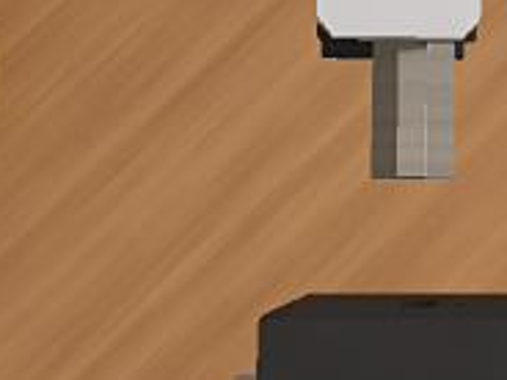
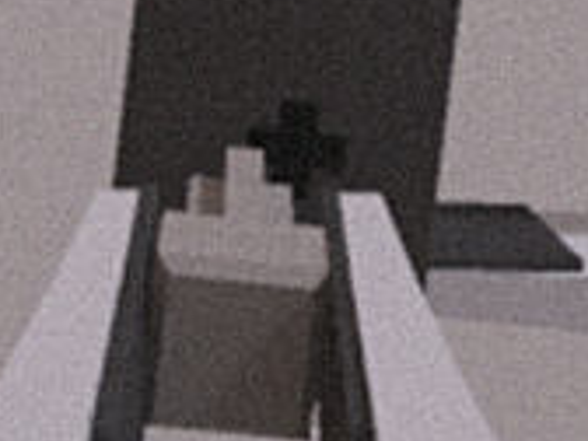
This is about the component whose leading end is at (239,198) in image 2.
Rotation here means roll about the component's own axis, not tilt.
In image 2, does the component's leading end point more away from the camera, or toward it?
away
